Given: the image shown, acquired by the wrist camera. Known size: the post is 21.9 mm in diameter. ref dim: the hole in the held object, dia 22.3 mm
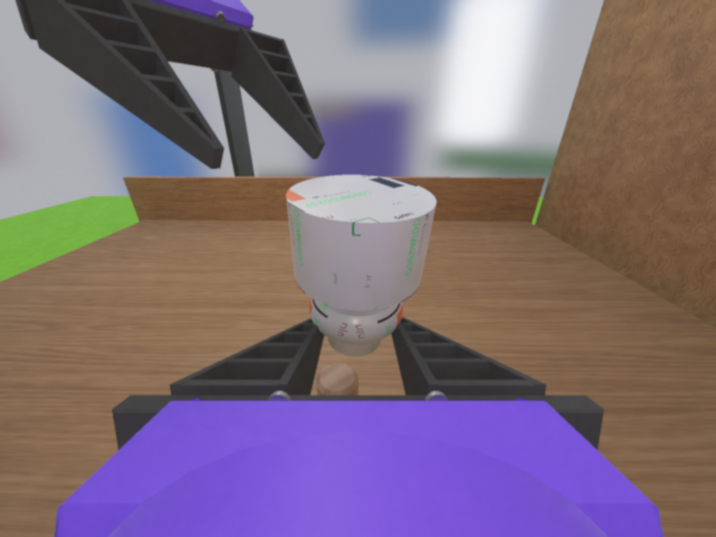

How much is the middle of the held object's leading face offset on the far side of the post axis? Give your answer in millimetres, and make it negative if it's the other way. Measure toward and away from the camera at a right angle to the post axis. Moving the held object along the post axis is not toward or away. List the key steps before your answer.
Lower end at [354, 335], post at [337, 376]
Gap along the axis ≈ 20.3 mm
Pushed straight on, it lands at [354, 364]
Its miss has a component of 11.1 px away from the camera
Scale that way ≈ 1.49 px/mm
Offset = 11.1 / 1.49 = 7.4 mm
Answer: 7.4
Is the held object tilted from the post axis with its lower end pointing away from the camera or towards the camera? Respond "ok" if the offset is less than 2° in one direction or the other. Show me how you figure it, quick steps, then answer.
Lower end at [354, 335]
50 mm back along its center line: [358, 248]
If it were straight, that would be at [354, 244]
The difference has a component of 4.3 px towards the camera
At about 0.93 px/mm, that's 4.3 / 0.93 = 4.6 mm
Its top leans asin(4.6 / 50) = 5° that way, so its lower end points away from the camera
Answer: away
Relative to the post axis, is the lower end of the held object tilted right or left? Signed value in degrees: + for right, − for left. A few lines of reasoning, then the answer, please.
Lower end at [354, 335]
50 mm back along its center line: [358, 248]
If it were straight, that would be at [354, 244]
The difference has a component of 4.1 px right
At about 2.39 px/mm, that's 4.1 / 2.39 = 1.7 mm
Its top leans asin(1.7 / 50) = 2° that way, so its lower end points left
Answer: -2
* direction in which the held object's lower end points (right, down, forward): [-0.04, 0.84, 0.54]
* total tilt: 6°
